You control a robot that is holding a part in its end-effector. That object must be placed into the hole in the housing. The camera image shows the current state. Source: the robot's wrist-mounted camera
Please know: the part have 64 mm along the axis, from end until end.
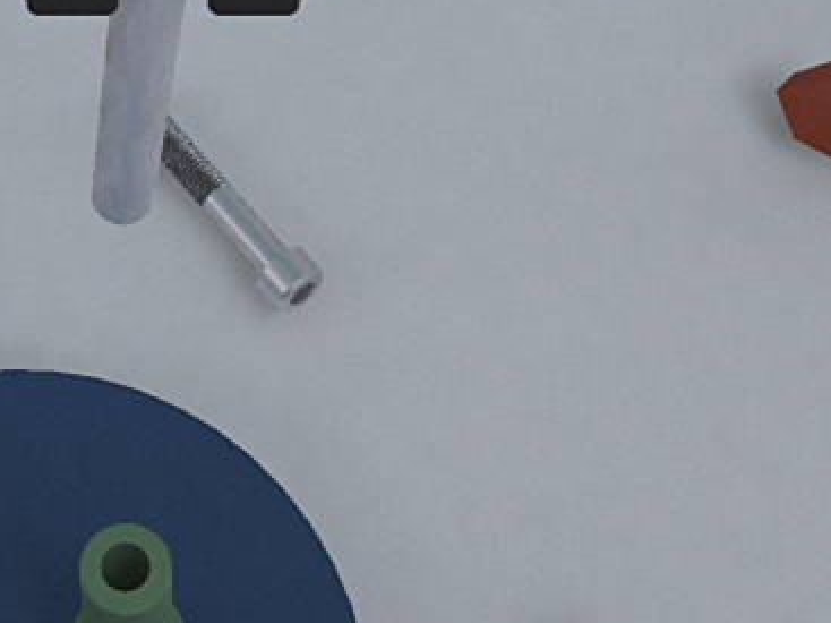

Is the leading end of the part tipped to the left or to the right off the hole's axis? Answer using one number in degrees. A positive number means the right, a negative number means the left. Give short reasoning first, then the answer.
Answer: Leading end at (122, 198)
30 mm back along its center line: (144, 26)
If it were straight, that would be at (115, 1)
The difference has a component of 27.7 px to the right
At about 13.71 px/mm, that's 27.7 / 13.71 = 2.0 mm
Its upper end leans asin(2.0 / 30) = 4° that way, so its leading end points to the left
So: -4

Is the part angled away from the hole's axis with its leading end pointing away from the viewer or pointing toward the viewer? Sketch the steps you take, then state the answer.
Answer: Leading end at (122, 198)
30 mm back along its center line: (144, 26)
If it were straight, that would be at (115, 1)
The difference has a component of 24.7 px toward the viewer
At about 11.46 px/mm, that's 24.7 / 11.46 = 2.2 mm
Its upper end leans asin(2.2 / 30) = 4° that way, so its leading end points away from the viewer
So: Away

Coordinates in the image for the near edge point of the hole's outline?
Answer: (126, 591)

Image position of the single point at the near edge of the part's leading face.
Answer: (122, 221)

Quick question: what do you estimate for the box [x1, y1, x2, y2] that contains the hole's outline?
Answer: [100, 542, 150, 591]

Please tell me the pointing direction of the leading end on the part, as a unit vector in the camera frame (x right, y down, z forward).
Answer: [-0.07, 0.51, 0.85]

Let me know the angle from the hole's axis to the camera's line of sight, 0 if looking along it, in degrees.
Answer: 19°

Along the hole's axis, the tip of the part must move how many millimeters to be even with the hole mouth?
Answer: 89.6 mm

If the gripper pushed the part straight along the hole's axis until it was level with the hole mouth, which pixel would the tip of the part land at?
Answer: (133, 564)

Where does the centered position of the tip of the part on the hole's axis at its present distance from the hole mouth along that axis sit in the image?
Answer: (110, 202)
